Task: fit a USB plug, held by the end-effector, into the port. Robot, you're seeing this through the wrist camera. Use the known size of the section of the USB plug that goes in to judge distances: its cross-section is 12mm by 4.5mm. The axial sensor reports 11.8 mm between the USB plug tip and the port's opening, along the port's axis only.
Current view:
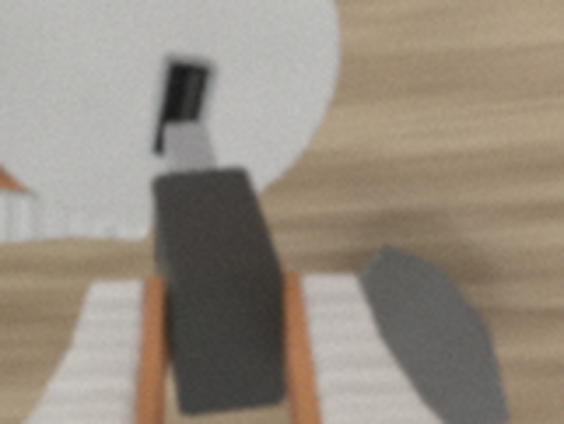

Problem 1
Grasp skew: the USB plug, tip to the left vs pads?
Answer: Yes
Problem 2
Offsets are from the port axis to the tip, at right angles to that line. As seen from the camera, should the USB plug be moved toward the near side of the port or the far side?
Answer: near
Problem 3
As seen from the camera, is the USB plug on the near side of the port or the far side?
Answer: far
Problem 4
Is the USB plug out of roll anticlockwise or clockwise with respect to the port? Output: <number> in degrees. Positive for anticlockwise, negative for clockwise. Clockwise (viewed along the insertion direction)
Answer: 13
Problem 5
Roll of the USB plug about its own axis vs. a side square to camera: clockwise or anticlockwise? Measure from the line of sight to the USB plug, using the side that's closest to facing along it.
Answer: Clockwise
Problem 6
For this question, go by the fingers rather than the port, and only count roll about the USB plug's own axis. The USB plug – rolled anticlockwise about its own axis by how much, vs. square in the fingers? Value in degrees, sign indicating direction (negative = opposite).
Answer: 0
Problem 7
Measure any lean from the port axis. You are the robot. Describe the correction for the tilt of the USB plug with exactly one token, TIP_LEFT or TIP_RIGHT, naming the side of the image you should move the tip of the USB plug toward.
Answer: TIP_RIGHT
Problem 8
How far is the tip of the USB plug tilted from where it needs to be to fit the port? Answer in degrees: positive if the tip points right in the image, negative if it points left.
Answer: -5°
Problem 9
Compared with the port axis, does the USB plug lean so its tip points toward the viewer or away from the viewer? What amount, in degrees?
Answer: Toward, 1°
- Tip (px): [186, 172]
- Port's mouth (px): [180, 111]
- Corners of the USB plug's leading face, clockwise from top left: [163, 124], [205, 120], [208, 218], [168, 222]
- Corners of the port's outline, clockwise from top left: [169, 59], [210, 66], [190, 161], [150, 154]
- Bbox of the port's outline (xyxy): [150, 59, 210, 161]
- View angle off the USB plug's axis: 29°
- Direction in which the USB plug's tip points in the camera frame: [-0.15, -0.34, 0.93]
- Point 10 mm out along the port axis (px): [182, 149]
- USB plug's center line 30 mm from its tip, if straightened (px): [196, 338]
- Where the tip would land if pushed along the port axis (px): [183, 125]
